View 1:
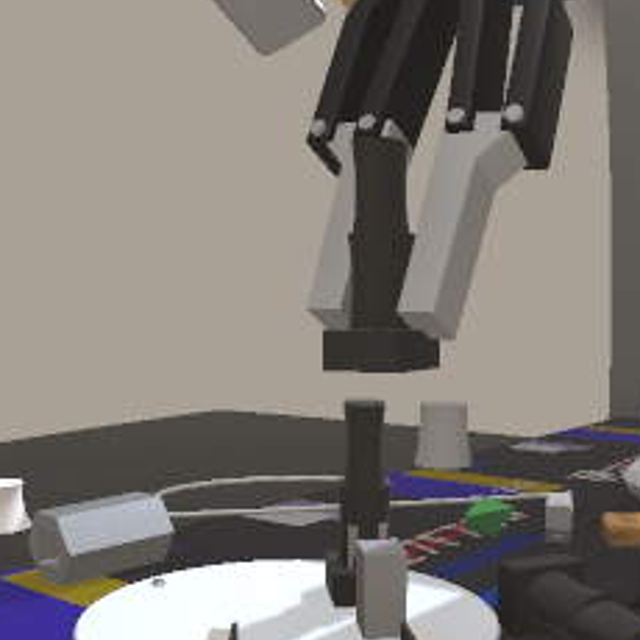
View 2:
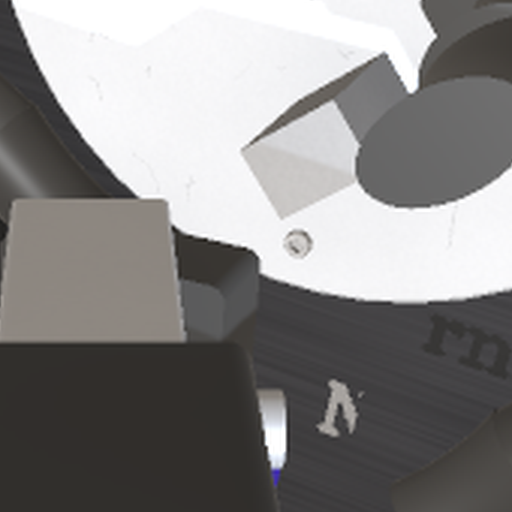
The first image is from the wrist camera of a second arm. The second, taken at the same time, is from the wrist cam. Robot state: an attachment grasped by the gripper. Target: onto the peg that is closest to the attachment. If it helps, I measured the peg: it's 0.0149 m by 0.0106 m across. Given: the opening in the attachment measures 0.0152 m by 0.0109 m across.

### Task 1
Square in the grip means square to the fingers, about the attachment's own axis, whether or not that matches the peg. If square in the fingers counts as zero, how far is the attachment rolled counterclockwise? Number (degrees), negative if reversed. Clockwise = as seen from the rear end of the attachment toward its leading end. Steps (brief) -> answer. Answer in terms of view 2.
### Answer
Across its leading end, its midline runs from (45, 285) to (255, 338)
Square in the fingers, that would run from (45, 285) to (255, 338)
So it's rolled about 0°
Final answer: 0
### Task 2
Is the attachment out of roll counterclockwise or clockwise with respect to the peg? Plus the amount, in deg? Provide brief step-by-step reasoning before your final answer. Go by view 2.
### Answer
Across its leading end, its midline runs from (45, 285) to (255, 338)
Matched to the peg, that would run from (66, 350) to (237, 267)
So it's rolled about 38° clockwise
Final answer: 38° clockwise
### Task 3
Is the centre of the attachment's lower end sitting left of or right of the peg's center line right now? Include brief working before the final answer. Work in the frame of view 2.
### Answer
Leading end at (147, 311), peg at (306, 161)
Gap along the axis ≈ 44.2 mm
Pushed straight on, it lands at (294, 167)
Its miss has a component of 11.2 px left
Scale that way ≈ 7.51 px/mm
Offset = 11.2 / 7.51 = 1.5 mm
Final answer: Left
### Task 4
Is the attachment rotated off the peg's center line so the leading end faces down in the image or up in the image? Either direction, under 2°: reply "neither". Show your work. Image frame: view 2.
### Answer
Leading end at (147, 311)
10 mm back along its center line: (104, 353)
If it were straight, that would be at (104, 353)
The difference has a component of 0.0 px down in the image
At about 8.74 px/mm, that's 0.0 / 8.74 = 0.0 mm
Its rear end leans asin(0.0 / 10) = 0° that way
Final answer: neither
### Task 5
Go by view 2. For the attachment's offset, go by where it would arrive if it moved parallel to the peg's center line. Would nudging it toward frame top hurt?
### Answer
No
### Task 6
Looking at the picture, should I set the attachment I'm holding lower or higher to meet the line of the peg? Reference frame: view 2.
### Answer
higher
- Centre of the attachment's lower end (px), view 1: (382, 369)
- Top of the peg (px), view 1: (381, 546)
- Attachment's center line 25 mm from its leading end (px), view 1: (382, 264)
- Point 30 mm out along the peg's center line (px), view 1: (381, 426)
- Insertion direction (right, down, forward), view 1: [0.02, 0.97, 0.23]
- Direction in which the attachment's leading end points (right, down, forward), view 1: [0.02, 0.97, 0.23]
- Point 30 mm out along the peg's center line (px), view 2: (214, 252)
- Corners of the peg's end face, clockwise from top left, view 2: (239, 151), (333, 99), (375, 172), (280, 220)
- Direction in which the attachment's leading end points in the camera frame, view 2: [0.46, -0.46, 0.76]
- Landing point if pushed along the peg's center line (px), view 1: (382, 548)
